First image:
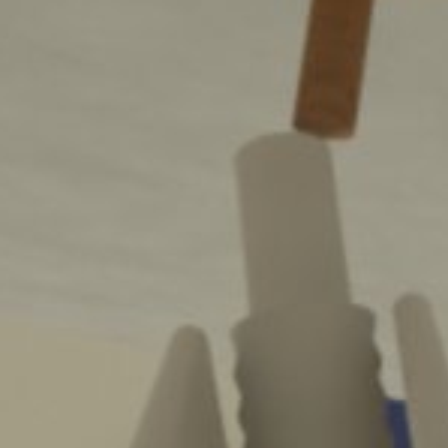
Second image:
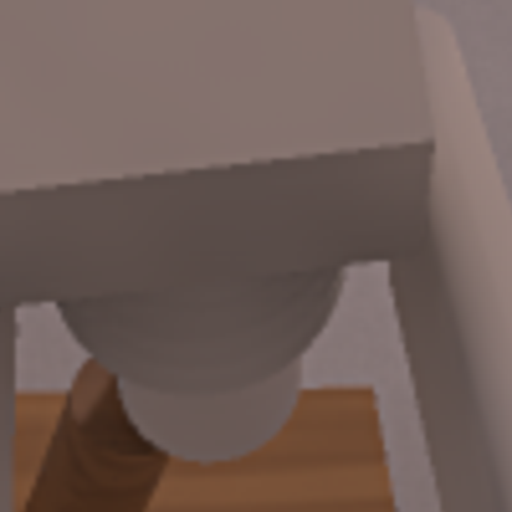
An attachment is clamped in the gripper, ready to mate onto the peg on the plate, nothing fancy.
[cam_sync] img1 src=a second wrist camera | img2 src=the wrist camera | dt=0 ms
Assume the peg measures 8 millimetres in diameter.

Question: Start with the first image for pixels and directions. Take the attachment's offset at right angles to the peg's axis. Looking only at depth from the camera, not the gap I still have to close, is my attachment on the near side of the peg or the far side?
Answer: It's on the far side.

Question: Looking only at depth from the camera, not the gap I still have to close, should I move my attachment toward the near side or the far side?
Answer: Toward the near side.

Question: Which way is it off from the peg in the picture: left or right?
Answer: Left

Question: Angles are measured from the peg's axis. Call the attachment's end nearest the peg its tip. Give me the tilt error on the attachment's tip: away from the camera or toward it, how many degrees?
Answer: Away from the camera, 13°

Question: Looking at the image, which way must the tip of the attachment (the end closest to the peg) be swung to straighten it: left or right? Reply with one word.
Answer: right

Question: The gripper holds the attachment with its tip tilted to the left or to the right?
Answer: The tip is tilted to the left.

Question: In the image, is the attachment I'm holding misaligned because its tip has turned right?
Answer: No
